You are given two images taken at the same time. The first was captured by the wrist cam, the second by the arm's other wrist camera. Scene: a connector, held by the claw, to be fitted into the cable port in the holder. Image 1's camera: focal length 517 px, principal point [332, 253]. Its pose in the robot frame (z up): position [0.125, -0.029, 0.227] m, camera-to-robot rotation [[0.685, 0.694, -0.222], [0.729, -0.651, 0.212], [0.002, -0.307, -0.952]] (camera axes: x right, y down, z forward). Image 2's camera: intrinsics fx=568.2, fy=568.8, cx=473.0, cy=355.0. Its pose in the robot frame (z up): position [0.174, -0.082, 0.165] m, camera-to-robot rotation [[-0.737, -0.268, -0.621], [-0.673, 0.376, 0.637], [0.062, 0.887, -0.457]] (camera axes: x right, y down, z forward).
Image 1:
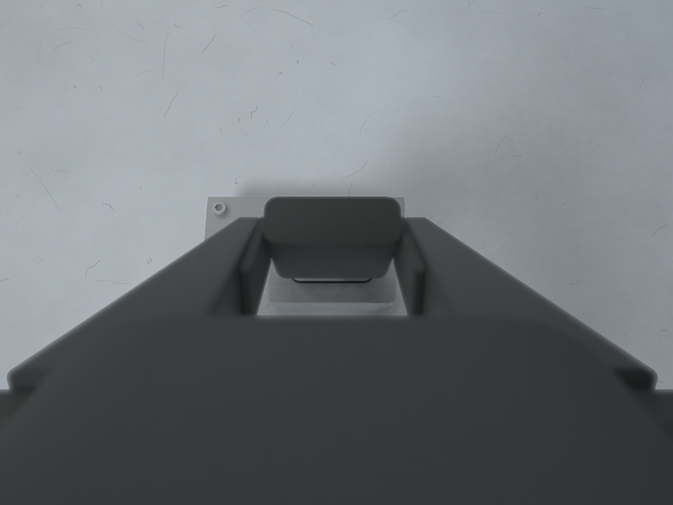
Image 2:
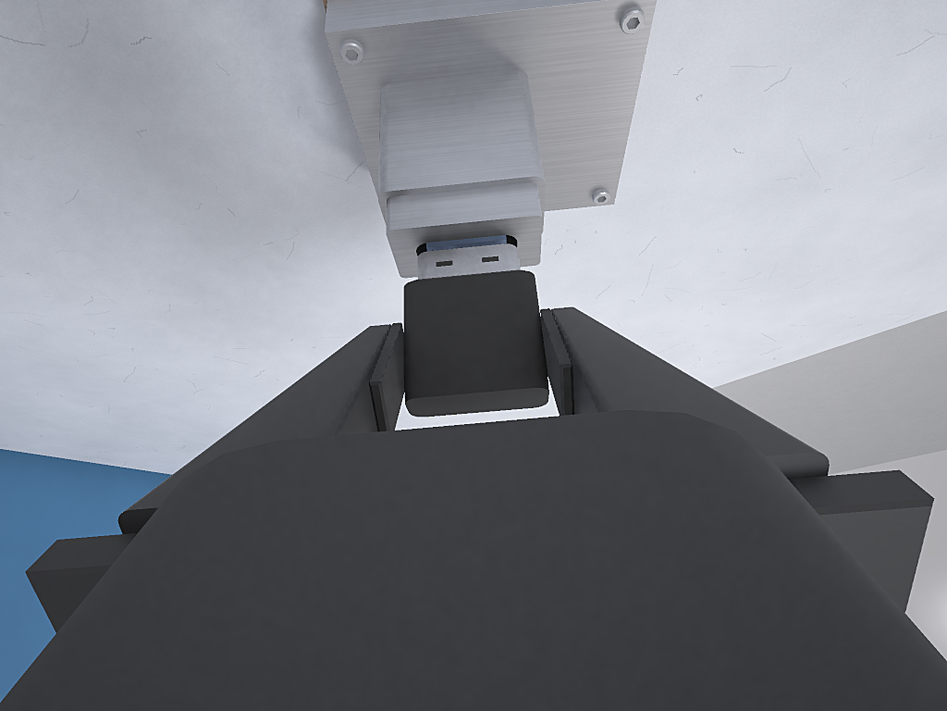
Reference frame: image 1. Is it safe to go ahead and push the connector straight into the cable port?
Yes. It's lined up and straight, so guide it straight in.

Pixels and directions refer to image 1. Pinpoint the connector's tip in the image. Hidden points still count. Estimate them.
[331, 268]

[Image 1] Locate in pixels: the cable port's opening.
[331, 270]

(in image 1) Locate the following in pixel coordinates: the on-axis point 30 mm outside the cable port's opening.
[332, 237]

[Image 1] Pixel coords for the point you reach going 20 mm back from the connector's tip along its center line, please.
[332, 247]

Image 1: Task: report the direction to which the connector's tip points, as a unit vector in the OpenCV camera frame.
[0.00, 0.31, 0.95]

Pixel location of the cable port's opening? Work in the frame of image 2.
[466, 248]

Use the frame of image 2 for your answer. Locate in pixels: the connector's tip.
[467, 256]

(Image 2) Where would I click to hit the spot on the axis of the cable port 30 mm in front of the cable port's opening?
[474, 354]

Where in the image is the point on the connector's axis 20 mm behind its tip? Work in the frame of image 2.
[472, 325]

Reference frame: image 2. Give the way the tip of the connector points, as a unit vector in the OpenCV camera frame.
[-0.06, -0.89, 0.46]

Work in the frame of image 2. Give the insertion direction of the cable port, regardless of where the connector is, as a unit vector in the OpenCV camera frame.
[-0.06, -0.89, 0.46]

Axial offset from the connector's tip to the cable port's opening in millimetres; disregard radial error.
2.3 mm

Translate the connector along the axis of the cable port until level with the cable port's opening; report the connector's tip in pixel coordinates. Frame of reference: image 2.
[467, 248]

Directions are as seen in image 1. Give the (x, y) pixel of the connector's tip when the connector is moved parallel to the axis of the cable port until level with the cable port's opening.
[331, 270]
